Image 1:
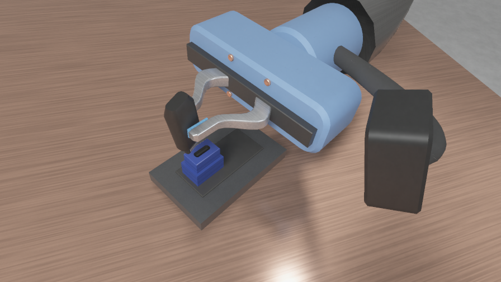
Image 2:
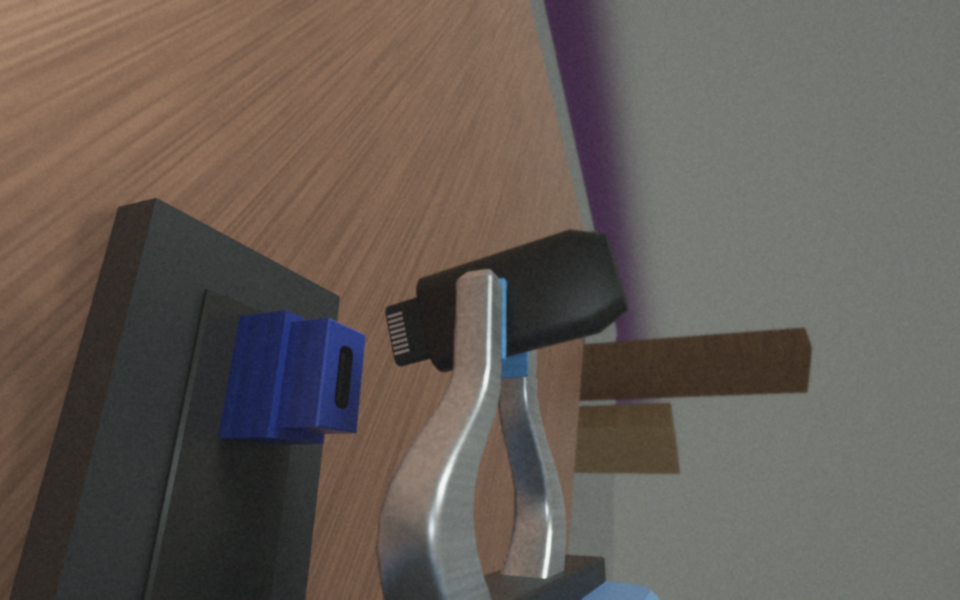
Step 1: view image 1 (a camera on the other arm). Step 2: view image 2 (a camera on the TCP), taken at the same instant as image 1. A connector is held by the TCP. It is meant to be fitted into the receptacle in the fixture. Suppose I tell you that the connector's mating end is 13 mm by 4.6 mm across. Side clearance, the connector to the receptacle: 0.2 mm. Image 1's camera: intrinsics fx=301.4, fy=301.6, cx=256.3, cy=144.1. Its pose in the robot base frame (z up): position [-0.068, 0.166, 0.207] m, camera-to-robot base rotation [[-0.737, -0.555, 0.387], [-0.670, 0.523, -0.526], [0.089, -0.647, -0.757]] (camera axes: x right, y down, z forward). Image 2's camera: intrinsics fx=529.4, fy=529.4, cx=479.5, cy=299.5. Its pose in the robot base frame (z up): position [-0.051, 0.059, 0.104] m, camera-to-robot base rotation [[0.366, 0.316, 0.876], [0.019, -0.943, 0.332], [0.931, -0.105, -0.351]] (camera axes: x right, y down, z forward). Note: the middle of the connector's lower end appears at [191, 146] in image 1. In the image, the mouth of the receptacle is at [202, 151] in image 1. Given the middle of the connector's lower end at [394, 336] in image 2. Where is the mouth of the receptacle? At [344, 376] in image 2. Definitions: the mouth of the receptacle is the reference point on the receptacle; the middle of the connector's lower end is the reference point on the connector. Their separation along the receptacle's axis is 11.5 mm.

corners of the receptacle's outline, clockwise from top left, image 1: [192, 154], [206, 144], [211, 148], [197, 158]
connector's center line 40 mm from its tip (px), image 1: [179, 109]
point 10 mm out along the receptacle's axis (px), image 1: [201, 142]
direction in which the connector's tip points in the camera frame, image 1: [-0.01, 0.53, 0.85]
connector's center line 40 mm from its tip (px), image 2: [577, 283]
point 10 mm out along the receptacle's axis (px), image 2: [384, 374]
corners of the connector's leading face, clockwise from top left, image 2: [383, 305], [394, 307], [405, 366], [394, 366]
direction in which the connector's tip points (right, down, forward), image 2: [-0.91, 0.27, 0.33]
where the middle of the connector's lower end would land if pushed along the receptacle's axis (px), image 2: [348, 340]
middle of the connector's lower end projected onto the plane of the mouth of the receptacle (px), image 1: [193, 156]
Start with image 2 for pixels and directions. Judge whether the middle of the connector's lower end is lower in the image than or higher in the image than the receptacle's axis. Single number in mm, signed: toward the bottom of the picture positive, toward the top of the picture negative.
-7.7
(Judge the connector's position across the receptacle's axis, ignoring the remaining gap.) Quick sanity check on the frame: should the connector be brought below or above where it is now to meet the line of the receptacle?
Below
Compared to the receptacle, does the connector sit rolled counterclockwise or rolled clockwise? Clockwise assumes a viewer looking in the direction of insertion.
counterclockwise
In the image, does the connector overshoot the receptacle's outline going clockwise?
No.
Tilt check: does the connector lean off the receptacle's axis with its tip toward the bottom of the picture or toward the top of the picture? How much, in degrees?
down, 10°
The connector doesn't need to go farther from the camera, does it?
No, it doesn't.
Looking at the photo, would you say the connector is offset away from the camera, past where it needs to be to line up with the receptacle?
Yes
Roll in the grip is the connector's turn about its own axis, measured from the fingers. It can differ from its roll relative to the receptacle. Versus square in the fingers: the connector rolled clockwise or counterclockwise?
counterclockwise
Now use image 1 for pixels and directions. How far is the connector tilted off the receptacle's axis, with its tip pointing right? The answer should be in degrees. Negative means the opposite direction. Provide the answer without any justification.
6
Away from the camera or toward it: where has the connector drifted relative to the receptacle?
Toward it
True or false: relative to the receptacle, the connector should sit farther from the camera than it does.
True
